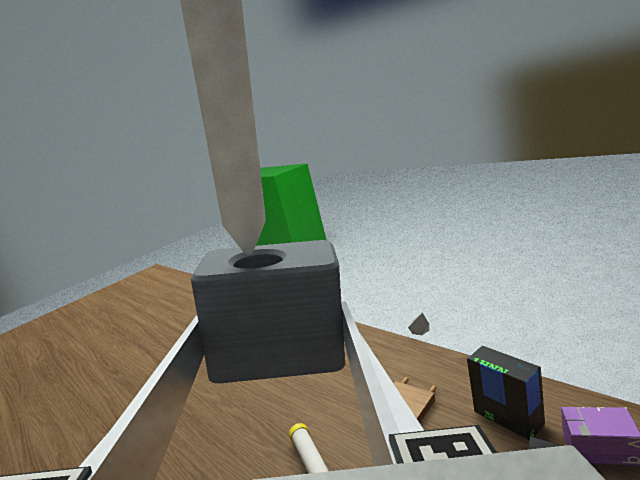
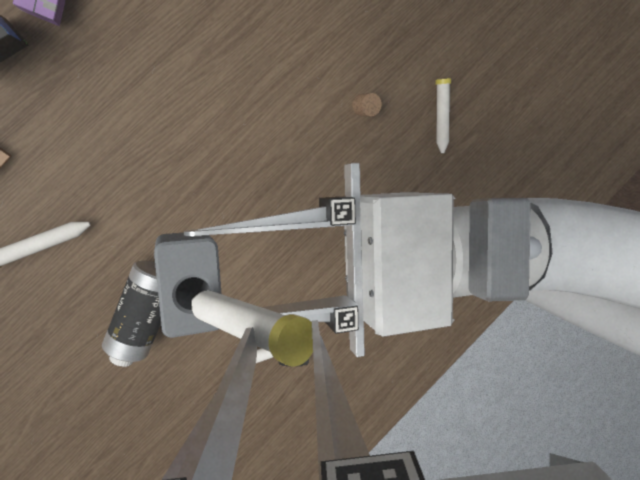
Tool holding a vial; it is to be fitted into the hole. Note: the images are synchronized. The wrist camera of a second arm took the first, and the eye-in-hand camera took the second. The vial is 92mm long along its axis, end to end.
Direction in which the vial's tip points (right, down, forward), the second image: [-0.65, -0.05, 0.76]
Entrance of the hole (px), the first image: (257, 258)
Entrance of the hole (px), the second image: (193, 294)
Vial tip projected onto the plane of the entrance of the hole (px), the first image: (249, 259)
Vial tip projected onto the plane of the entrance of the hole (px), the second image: (195, 299)
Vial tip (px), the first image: (248, 251)
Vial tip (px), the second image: (195, 301)
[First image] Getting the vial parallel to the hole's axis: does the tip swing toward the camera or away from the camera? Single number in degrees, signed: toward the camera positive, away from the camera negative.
20
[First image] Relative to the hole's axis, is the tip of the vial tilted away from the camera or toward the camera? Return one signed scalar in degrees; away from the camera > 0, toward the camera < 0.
20
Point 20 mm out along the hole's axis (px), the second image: (196, 304)
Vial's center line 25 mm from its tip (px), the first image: (239, 192)
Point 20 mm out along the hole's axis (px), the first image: (251, 206)
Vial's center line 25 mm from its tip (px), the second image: (216, 309)
